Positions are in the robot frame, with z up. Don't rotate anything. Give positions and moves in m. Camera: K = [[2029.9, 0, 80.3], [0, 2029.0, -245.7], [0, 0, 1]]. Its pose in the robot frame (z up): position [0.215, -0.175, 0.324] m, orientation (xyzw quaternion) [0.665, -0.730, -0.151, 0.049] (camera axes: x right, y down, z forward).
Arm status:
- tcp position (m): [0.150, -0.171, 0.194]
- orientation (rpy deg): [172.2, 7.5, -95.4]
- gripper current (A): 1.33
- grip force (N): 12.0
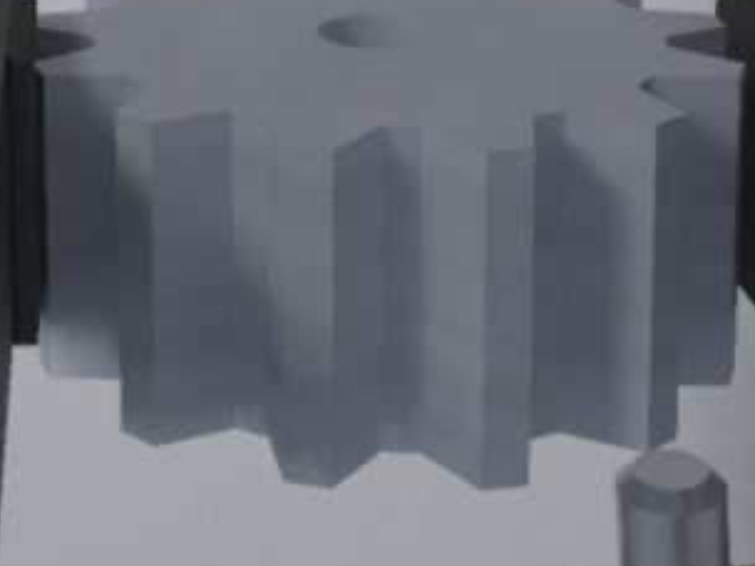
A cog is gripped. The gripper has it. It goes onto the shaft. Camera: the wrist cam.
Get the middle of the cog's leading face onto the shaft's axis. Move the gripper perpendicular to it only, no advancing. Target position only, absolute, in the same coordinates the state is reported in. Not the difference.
[0.150, -0.190, 0.193]
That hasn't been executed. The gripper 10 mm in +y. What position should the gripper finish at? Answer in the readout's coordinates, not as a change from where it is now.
[0.150, -0.161, 0.194]
